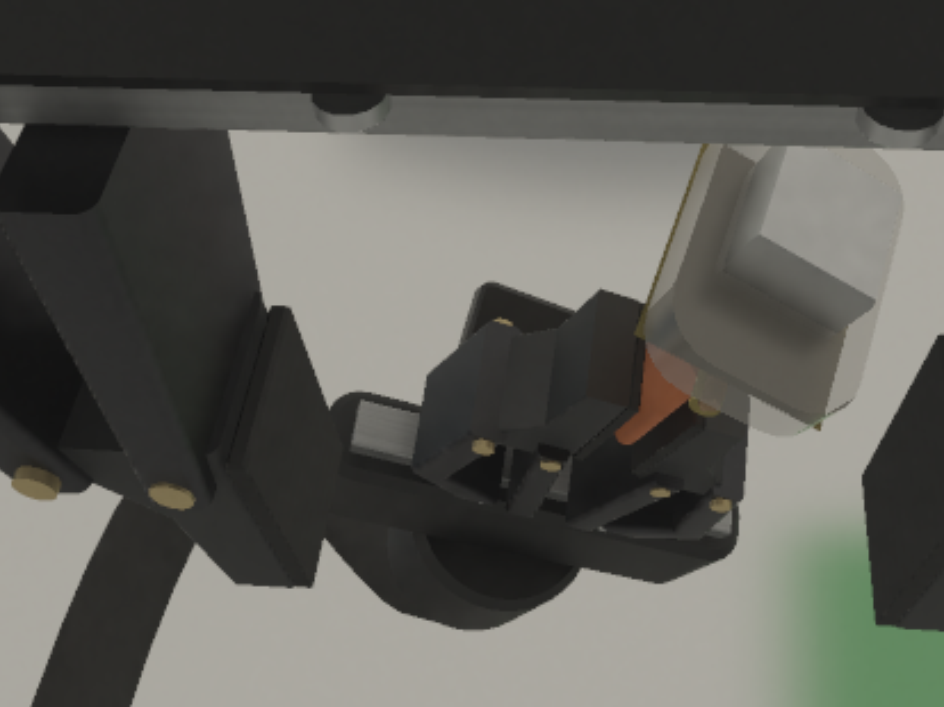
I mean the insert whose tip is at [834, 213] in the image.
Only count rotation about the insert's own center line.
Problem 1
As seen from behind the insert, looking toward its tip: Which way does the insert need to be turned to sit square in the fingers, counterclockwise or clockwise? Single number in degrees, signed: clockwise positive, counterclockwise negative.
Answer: 12
